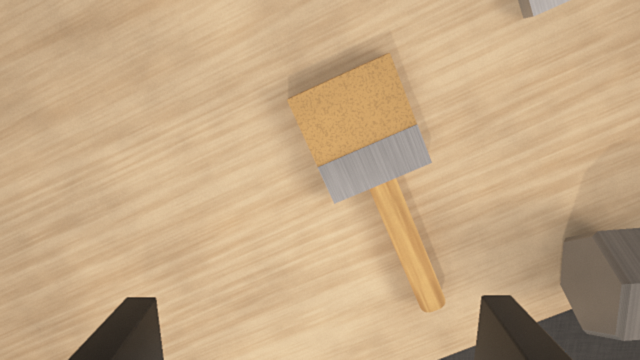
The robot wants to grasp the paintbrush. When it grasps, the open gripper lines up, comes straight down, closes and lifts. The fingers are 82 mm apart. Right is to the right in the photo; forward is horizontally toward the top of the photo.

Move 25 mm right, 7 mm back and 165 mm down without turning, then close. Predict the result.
It's held firmly, and lifts cleanly.
